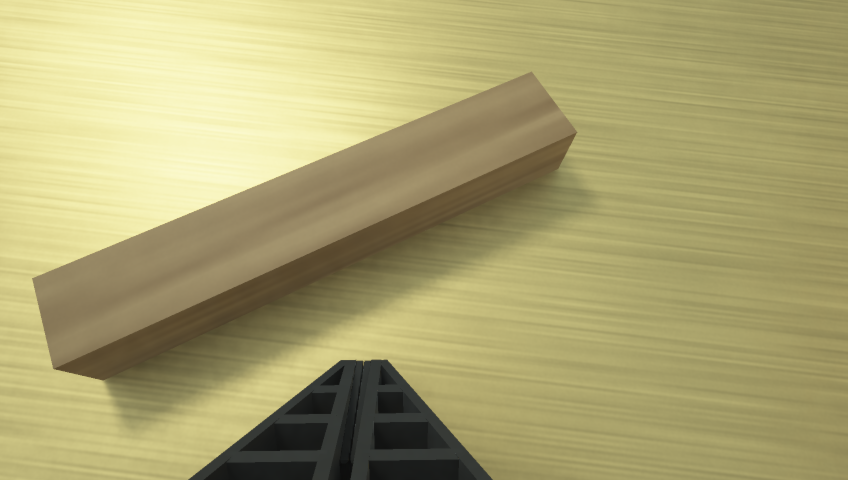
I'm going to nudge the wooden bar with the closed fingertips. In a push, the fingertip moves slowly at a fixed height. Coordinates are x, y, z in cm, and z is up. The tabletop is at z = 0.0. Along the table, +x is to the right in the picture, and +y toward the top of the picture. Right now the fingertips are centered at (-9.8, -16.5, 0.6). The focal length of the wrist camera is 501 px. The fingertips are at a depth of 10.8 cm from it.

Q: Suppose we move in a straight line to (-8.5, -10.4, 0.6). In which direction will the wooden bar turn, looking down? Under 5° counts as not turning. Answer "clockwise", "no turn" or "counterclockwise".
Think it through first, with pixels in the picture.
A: The push goes from (364, 375) to (425, 135).
In the picture, it goes mostly up.
The center of mass is at (331, 216).
The push's line passes right of the center of mass.
Pushing up, right of the center of mass, turns it counterclockwise.
Answer: counterclockwise

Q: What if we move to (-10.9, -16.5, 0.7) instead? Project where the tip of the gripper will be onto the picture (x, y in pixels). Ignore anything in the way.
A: (311, 374)
